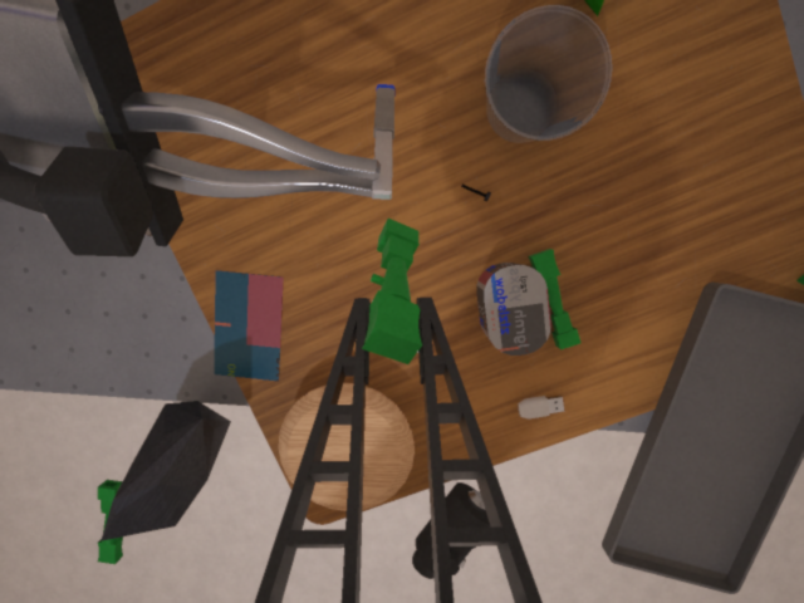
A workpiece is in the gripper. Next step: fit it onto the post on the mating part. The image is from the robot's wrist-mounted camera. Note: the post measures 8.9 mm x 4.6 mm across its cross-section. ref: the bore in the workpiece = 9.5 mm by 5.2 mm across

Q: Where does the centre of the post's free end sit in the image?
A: [381, 196]
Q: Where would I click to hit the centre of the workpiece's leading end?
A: [398, 234]
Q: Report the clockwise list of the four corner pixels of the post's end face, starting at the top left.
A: [373, 193], [389, 194], [389, 199], [373, 198]
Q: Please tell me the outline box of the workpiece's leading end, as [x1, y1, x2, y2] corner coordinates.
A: [378, 217, 419, 250]
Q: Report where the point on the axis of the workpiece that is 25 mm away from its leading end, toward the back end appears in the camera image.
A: [396, 263]
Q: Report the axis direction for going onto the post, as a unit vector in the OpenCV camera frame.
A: [0.00, -0.77, 0.64]
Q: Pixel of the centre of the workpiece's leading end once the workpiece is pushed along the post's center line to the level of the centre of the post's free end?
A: [398, 226]
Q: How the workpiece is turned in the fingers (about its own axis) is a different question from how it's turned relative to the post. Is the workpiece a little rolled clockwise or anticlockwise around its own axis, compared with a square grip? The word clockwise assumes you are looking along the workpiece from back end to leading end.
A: Clockwise
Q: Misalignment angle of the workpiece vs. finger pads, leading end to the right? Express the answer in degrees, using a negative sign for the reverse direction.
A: 3
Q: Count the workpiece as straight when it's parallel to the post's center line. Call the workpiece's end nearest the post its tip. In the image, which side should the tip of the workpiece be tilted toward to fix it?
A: Left
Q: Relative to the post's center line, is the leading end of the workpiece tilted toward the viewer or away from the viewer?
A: Away
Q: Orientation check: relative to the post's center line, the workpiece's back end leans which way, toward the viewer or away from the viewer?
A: Toward
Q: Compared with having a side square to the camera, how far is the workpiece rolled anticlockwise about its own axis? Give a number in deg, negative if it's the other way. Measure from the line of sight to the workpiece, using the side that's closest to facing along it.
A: -21
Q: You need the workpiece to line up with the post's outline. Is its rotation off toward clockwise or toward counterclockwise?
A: It's off toward clockwise.
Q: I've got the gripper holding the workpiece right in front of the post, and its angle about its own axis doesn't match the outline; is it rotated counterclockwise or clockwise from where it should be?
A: It's rotated 20° clockwise from where it should be.
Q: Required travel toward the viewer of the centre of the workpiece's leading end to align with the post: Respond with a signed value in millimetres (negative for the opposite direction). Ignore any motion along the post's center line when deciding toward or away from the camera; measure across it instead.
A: 16
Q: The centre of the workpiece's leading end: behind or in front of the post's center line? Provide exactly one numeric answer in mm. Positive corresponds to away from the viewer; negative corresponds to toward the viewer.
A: 16
